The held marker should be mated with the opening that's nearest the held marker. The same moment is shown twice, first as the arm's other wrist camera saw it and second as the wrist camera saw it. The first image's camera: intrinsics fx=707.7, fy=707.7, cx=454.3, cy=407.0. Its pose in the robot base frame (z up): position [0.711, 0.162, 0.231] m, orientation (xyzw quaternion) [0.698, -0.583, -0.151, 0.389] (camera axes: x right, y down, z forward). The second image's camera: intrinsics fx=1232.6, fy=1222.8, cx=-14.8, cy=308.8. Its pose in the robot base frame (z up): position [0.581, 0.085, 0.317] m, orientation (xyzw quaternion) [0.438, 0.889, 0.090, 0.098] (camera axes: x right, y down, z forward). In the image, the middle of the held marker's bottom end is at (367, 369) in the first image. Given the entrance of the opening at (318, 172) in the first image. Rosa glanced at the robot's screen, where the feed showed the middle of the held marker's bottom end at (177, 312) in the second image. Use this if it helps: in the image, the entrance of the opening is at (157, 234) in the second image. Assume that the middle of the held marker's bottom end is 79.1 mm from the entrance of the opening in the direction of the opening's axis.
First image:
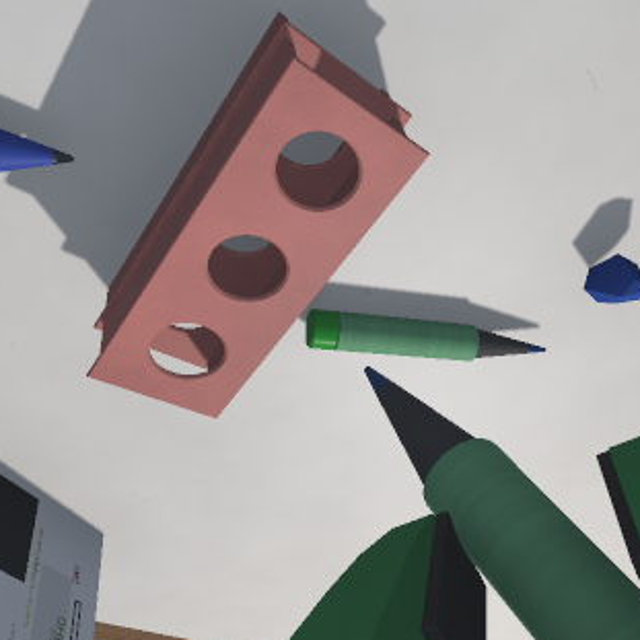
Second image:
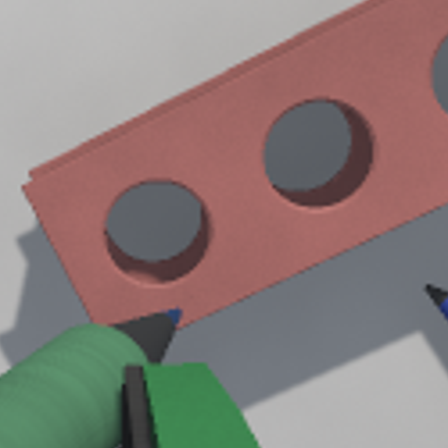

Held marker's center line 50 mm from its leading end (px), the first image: (503, 521)
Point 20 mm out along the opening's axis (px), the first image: (327, 210)
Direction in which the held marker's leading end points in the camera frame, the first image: [-0.53, -0.53, 0.66]
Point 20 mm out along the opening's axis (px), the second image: (161, 252)
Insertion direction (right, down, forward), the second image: [0.10, -0.25, 0.96]
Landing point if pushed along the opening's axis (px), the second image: (157, 225)
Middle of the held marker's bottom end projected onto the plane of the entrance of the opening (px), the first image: (321, 178)
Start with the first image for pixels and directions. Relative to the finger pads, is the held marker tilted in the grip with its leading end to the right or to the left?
Left
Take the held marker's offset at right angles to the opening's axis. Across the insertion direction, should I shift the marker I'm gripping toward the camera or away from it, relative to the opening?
I should shift it toward the camera.
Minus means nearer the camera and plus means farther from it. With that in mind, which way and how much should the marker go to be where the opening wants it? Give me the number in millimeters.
-2 mm
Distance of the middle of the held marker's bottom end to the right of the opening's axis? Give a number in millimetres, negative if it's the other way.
1
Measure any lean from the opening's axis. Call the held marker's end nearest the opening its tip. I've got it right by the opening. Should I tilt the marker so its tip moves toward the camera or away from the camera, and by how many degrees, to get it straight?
Tip toward the camera, 7°
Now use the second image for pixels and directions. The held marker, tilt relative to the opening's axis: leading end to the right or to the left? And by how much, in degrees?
Right, 19°
